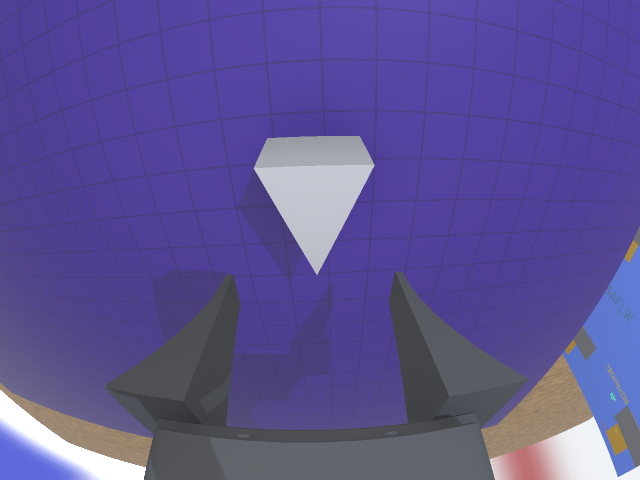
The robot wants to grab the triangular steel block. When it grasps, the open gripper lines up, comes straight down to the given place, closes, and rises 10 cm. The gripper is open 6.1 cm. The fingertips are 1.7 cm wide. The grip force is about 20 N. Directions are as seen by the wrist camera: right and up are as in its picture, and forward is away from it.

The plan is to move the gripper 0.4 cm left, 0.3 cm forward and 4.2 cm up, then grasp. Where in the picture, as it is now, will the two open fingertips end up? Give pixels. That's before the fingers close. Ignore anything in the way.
[230, 183] and [380, 181]

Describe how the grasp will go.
It's held firmly, and lifts cleanly.

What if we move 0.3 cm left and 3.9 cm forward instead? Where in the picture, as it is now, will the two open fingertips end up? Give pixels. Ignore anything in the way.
[250, 277] and [368, 275]

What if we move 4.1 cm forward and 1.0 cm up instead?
[257, 259] and [374, 257]

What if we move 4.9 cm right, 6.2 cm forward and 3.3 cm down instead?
[346, 327] and [441, 321]

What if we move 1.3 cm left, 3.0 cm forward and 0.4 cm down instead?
[227, 286] and [350, 285]

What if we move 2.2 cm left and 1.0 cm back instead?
[176, 291] and [337, 292]

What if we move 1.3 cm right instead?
[269, 290] and [423, 286]

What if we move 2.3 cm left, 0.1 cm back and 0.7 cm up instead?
[182, 271] and [332, 271]

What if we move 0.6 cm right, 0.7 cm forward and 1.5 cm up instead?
[253, 250] and [401, 247]
